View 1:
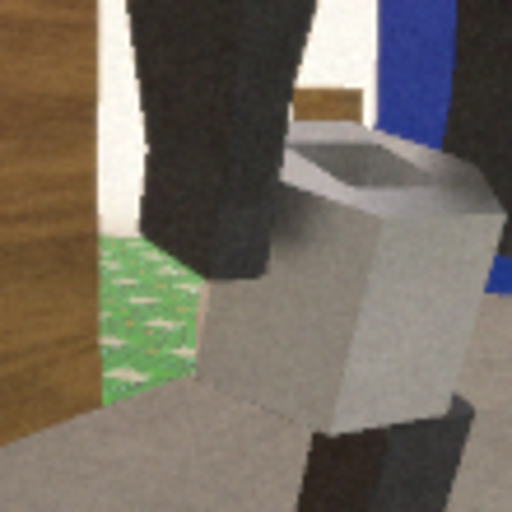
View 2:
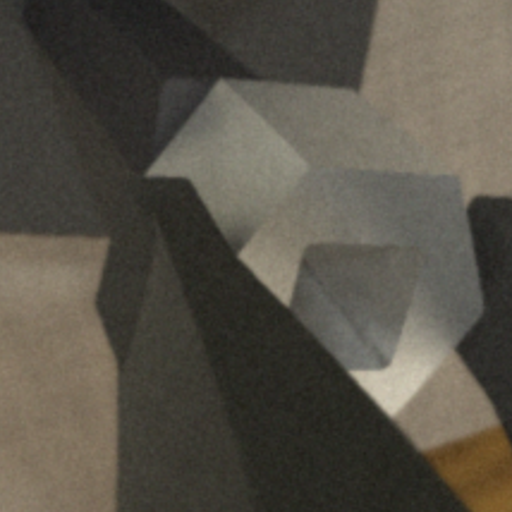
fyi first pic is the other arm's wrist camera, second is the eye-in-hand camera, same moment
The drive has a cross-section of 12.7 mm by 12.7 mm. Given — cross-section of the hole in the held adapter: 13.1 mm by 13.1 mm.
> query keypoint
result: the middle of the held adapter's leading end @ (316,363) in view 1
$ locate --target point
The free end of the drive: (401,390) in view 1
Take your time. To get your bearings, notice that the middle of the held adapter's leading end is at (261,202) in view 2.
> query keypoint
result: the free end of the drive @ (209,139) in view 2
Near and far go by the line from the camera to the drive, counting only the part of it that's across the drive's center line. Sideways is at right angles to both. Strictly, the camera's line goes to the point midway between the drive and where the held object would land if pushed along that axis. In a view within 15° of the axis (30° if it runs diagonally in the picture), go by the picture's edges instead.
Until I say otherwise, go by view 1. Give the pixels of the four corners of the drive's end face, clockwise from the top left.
(323,369), (411,356), (479,411), (391,428)
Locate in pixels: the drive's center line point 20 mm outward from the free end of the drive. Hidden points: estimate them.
(446,225)
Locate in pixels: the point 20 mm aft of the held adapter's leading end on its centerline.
(356,196)
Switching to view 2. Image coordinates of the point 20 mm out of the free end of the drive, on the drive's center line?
(282,219)
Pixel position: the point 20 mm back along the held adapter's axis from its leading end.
(334,290)
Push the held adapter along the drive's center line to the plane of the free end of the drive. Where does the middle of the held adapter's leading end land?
(259,200)
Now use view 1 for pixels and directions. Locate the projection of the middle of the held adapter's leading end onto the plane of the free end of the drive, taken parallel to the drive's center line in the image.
(315,369)
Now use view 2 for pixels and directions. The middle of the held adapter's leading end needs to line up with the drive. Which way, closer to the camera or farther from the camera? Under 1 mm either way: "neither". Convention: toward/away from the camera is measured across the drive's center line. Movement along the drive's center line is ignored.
Closer
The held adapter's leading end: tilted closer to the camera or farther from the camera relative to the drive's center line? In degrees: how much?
0°
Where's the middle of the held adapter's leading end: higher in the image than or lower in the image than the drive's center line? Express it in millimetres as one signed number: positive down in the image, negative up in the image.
0
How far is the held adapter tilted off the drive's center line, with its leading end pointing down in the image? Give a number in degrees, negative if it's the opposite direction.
-1
